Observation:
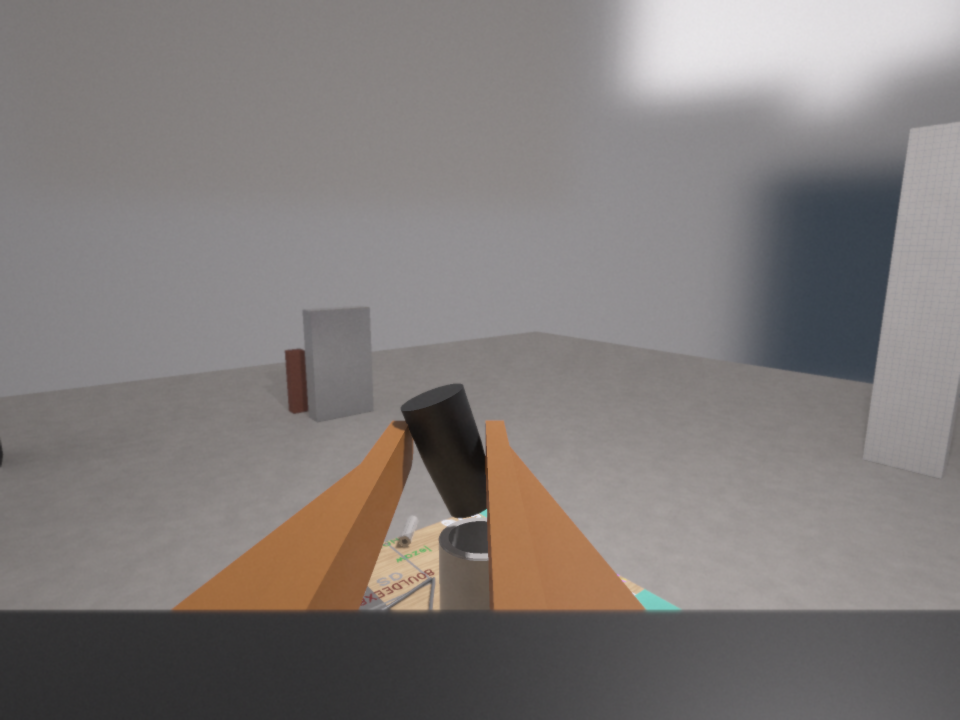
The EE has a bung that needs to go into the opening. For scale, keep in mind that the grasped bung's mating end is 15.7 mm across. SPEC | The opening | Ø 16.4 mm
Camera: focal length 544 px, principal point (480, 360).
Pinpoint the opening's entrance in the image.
(480, 536)
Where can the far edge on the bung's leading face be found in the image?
(472, 494)
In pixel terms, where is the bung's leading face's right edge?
(495, 497)
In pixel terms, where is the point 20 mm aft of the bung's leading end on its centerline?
(446, 435)
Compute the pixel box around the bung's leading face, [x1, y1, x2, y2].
[450, 491, 495, 518]
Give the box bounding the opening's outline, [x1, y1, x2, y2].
[448, 521, 512, 553]
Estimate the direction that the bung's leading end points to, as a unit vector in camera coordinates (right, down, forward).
[0.33, 0.93, 0.19]
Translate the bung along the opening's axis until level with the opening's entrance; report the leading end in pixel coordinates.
(472, 531)
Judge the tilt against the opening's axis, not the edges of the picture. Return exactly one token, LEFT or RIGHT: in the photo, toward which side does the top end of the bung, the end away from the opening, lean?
LEFT
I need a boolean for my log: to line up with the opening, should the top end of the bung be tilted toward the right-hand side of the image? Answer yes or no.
yes
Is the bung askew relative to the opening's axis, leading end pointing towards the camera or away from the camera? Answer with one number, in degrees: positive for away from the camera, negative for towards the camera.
0.4
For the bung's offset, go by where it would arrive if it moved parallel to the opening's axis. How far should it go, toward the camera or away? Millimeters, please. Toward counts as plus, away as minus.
+2.7 mm
